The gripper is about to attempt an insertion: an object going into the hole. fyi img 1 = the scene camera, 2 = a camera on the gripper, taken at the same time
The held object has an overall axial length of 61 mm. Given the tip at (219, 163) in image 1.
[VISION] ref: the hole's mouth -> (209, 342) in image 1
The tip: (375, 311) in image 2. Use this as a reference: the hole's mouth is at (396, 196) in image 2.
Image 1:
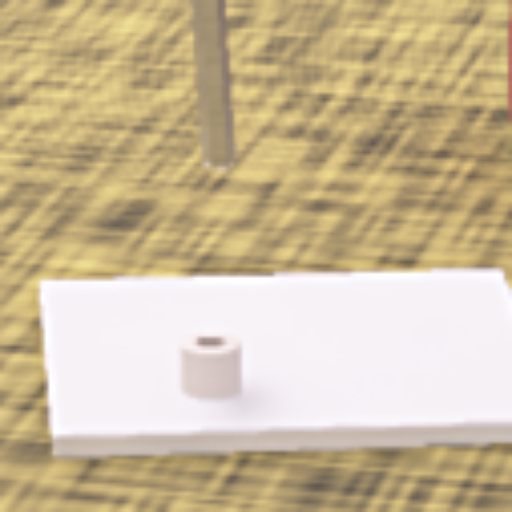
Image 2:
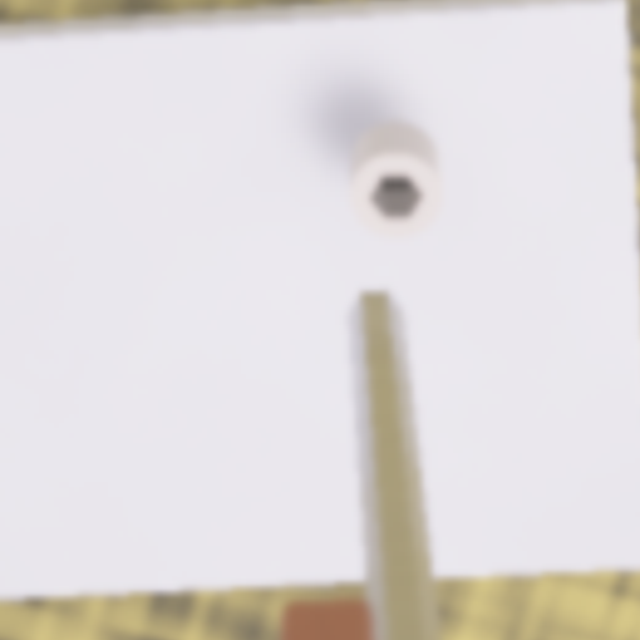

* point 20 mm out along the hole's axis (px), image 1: (206, 157)
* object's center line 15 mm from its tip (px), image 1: (209, 20)
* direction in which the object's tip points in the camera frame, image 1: [0.02, 0.84, 0.54]
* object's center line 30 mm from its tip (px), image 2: (401, 597)
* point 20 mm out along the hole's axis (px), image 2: (397, 347)
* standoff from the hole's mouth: 20 mm
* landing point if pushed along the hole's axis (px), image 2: (376, 162)
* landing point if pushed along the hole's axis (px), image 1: (222, 351)
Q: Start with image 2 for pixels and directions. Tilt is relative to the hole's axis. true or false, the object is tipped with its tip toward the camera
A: false
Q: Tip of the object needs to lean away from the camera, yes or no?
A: No
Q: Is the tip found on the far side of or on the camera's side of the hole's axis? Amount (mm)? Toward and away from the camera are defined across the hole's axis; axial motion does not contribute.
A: camera's side, 3 mm
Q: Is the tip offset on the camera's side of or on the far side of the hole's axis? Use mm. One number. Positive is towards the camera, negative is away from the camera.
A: 3
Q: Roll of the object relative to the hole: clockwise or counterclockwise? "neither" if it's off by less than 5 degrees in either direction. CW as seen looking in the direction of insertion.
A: neither
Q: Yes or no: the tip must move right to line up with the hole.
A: yes
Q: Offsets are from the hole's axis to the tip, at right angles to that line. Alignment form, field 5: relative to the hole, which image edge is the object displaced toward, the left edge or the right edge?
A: Left edge
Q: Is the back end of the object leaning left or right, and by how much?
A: Right, 3°
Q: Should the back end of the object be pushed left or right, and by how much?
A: Left, 3°
